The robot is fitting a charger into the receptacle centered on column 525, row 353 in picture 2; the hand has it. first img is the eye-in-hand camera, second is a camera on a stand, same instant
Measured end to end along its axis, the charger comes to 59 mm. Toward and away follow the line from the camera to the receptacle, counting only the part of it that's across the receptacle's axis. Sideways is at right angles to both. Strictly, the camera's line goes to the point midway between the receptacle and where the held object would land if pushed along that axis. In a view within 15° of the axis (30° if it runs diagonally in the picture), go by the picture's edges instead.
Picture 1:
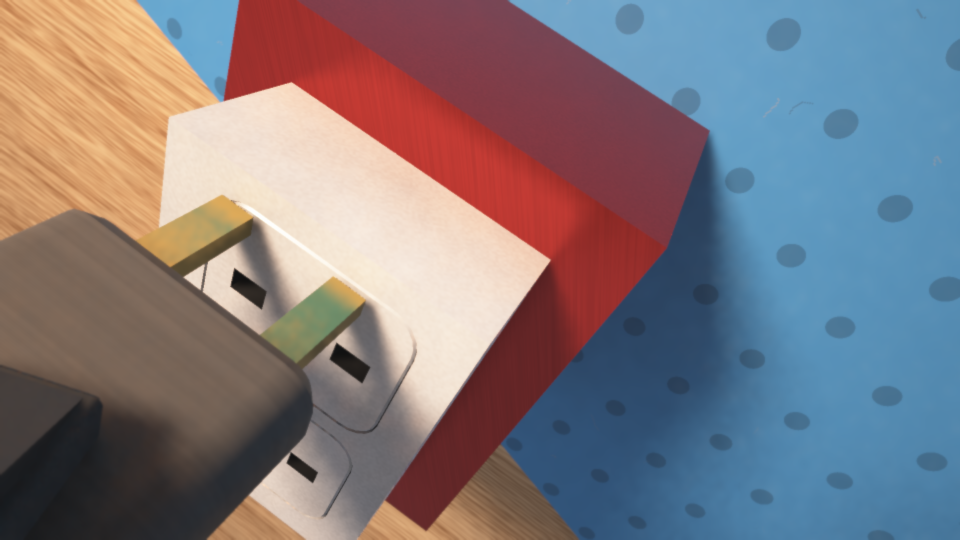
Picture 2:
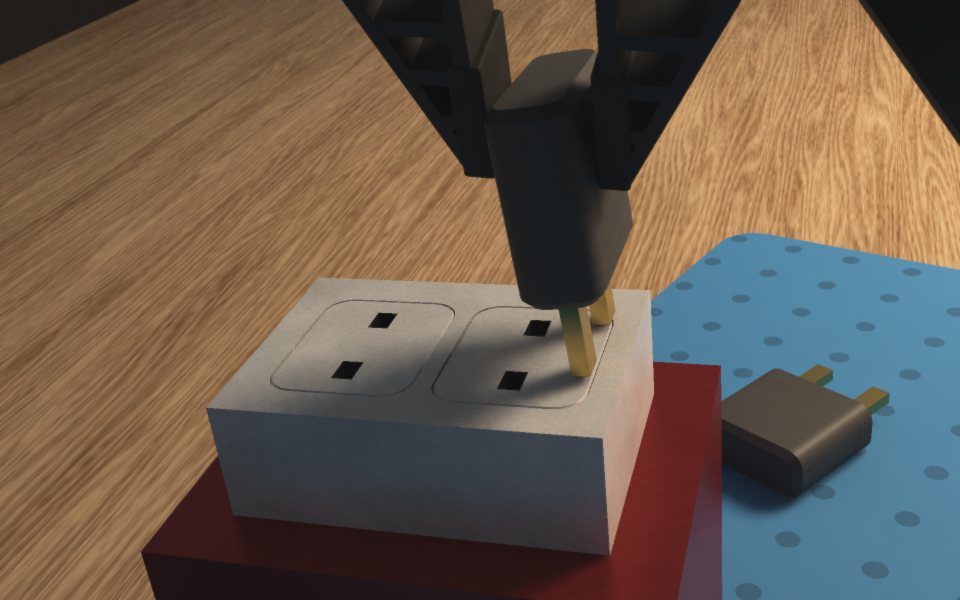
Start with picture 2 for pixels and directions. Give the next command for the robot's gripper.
Swing the charger's tail end 6° to the right and 2° nearer to the camera, pivoting on its tip. Shift the charger 15 mm to the left and 1 mm nearer to the camera. Then slide it straight in.
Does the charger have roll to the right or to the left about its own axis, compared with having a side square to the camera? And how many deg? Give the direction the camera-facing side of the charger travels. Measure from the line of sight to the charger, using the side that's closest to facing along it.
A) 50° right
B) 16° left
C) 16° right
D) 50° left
B
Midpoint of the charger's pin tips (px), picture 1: (293, 253)
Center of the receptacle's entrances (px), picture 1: (298, 325)
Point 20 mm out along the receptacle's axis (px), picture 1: (206, 398)
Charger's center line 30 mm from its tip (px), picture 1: (117, 377)
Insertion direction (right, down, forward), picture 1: [0.41, -0.46, 0.79]
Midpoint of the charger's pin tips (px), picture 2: (595, 344)
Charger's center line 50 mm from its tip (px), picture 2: (553, 120)
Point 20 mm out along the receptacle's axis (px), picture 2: (517, 269)
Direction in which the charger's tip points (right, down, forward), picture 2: [0.20, 0.89, 0.41]
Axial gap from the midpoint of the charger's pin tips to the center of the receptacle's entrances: 1 mm
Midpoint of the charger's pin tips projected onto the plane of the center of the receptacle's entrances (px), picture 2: (595, 346)
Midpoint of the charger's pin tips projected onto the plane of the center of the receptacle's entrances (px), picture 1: (295, 252)
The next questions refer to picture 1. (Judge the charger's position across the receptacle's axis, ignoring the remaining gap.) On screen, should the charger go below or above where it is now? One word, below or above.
below
